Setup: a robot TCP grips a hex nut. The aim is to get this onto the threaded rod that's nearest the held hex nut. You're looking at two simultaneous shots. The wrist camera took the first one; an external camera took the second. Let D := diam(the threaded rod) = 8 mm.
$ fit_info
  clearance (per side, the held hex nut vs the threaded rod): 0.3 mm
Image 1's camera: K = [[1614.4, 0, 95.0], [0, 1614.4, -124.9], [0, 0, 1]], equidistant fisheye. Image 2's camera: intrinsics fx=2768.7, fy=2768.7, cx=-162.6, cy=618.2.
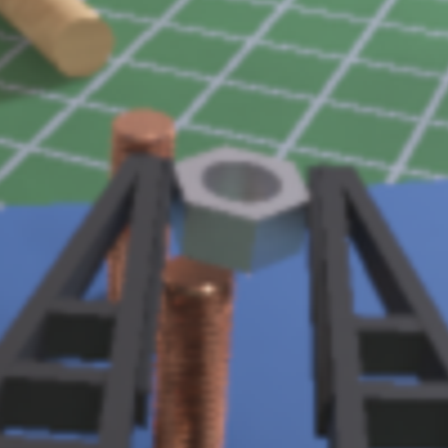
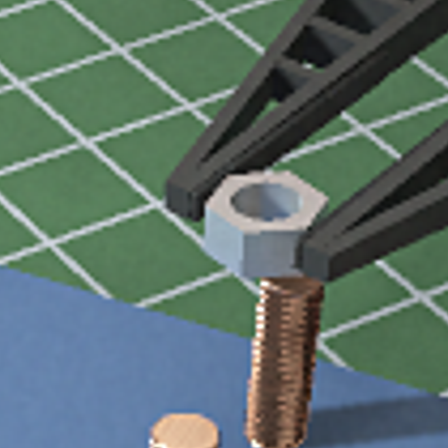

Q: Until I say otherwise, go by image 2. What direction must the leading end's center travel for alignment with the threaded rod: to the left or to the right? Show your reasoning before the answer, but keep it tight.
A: Leading end at (263, 249), threaded rod at (294, 273)
Gap along the axis ≈ 3.1 mm
Pushed straight on, it lands at (261, 270)
Its miss has a component of 32.8 px to the left
Scale that way ≈ 8.28 px/mm
Offset = 32.8 / 8.28 = 4.0 mm
Answer: Right
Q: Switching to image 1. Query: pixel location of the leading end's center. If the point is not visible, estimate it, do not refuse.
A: (233, 237)
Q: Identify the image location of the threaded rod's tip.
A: (198, 270)
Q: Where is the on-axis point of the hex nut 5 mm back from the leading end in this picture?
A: (239, 196)
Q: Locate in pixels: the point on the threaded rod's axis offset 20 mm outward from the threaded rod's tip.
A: (208, 98)
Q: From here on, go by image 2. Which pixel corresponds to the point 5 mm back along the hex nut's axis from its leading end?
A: (265, 214)
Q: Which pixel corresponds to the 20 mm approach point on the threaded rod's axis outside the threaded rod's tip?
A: (310, 135)
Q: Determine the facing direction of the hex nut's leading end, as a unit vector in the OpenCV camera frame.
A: [0.05, 0.76, 0.65]
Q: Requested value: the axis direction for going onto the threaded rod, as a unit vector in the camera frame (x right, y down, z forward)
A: [0.02, 0.72, 0.69]
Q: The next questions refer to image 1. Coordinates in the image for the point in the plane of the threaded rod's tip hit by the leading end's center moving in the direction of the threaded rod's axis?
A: (231, 262)
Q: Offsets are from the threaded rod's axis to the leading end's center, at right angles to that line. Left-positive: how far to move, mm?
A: 3.4 mm
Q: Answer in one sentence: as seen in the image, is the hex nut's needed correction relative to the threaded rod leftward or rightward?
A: Its needed correction is leftward.
